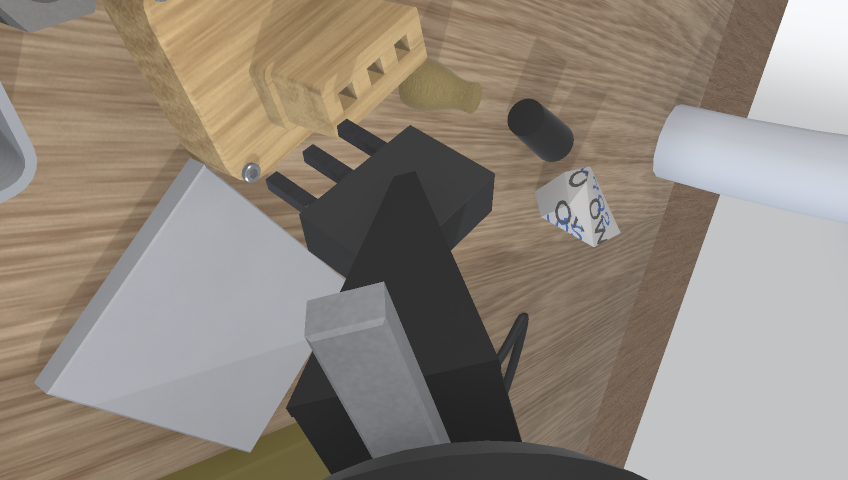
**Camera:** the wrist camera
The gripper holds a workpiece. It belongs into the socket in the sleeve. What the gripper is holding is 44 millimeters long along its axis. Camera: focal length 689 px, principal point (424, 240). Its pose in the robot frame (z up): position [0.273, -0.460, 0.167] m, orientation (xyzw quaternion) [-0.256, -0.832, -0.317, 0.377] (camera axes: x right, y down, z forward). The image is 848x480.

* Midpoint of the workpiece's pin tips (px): (308, 153)
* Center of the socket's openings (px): (377, 72)
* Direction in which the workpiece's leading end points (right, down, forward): [-0.76, -0.50, 0.41]
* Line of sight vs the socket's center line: 51 deg
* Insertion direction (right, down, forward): [-0.79, -0.33, 0.51]
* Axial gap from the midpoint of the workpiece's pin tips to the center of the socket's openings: 3.7 mm
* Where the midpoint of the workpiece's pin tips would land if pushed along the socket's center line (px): (298, 149)

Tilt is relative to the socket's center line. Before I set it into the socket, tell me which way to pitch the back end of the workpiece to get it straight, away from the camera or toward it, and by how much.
Toward the camera by 5°

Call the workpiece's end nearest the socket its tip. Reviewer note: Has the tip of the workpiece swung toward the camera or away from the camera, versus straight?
The tip has swung 5° toward the camera.

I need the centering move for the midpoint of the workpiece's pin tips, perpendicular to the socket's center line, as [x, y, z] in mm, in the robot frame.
[-33.0, -1.3, 0.0]

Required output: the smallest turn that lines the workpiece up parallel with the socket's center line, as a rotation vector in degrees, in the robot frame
[10, -5, 0]

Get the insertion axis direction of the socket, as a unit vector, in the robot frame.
[0.00, 0.00, -1.00]

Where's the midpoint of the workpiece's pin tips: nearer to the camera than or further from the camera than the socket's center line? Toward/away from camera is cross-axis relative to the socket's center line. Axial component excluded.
Nearer

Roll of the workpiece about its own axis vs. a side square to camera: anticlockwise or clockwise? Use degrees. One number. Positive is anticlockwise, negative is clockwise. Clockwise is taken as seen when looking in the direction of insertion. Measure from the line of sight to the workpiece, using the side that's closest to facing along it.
-31

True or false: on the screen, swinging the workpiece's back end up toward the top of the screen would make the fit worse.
False

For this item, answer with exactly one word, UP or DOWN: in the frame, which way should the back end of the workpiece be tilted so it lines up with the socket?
UP
